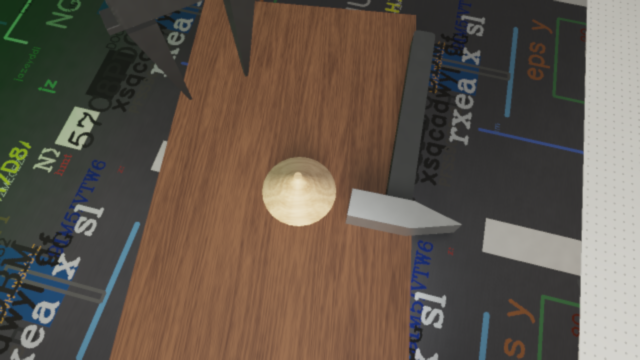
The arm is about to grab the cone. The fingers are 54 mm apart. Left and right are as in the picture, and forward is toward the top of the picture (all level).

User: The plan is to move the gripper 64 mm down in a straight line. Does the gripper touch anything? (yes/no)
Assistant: yes
